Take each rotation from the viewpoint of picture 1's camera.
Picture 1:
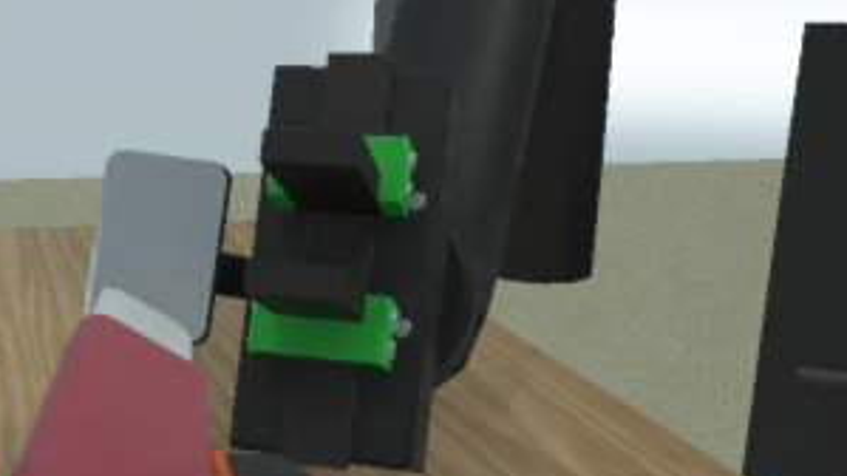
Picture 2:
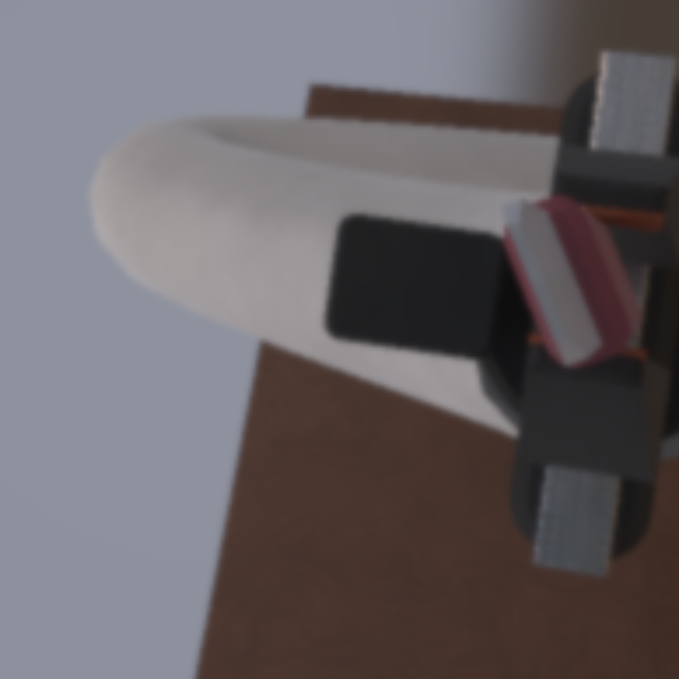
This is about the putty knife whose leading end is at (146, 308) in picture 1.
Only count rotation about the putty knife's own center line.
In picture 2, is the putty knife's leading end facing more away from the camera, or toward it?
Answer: toward
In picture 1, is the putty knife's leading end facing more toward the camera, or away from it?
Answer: away
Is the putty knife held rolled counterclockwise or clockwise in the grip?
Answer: clockwise
